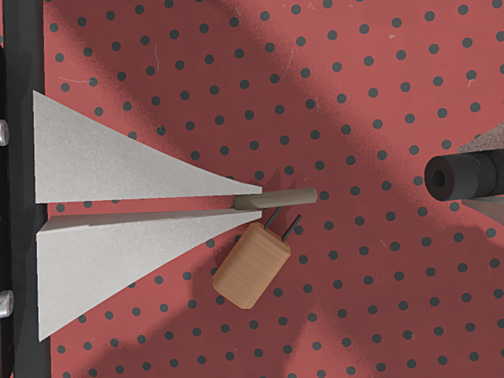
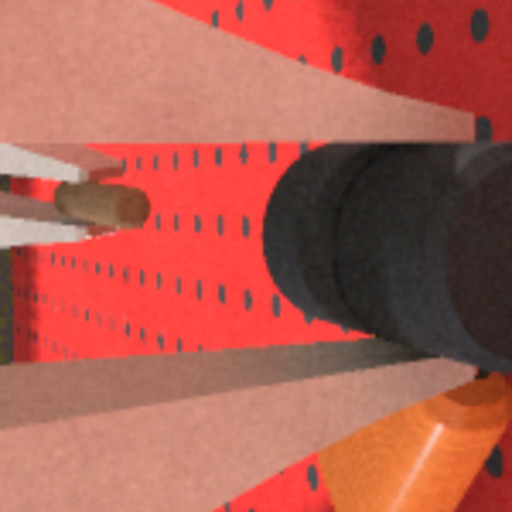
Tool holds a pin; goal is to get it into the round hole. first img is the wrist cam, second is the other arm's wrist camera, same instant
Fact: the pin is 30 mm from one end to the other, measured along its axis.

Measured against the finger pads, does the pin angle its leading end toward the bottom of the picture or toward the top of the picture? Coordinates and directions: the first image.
up
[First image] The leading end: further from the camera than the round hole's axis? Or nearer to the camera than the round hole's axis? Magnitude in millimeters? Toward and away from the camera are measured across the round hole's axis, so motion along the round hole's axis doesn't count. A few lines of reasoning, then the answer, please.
The first image: leading end at [315, 194], round hole at [437, 178]
The second image: leading end at [131, 208], round hole at [343, 231]
Let g be the gap along the axis, d the offset away from the first image's camera, and s the offset downward in the first image
s ≈ 0.6 mm
In the first image it looks 36.5 mm out along the axis: 0.83 g + 0.56 d = 36.5
In the second image it looks 27.4 mm out along the axis: 0.48 g - 0.87 d - 0.08 s = 27.4
Solving: g = 47.6 mm, d = -5.3 mm
Answer: nearer, 5.3 mm
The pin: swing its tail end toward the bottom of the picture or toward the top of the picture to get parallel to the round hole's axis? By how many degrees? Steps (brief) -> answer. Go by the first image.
Leading end at [315, 194]
30 mm back along its center line: [233, 203]
If it were straight, that would be at [233, 203]
The difference has a component of 0.5 px toward the top of the picture
At about 2.73 px/mm, that's 0.5 / 2.73 = 0.2 mm
Its tail end leans asin(0.2 / 30) = 0° that way
Answer: 0 deg
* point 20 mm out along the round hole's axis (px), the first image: [384, 184]
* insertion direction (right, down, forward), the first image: [0.99, -0.11, -0.03]
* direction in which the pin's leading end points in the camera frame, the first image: [0.99, -0.11, -0.04]
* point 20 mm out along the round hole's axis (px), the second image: [257, 218]
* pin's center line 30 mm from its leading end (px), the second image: [70, 196]
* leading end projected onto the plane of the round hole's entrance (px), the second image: [292, 236]
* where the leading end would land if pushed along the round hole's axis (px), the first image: [448, 179]
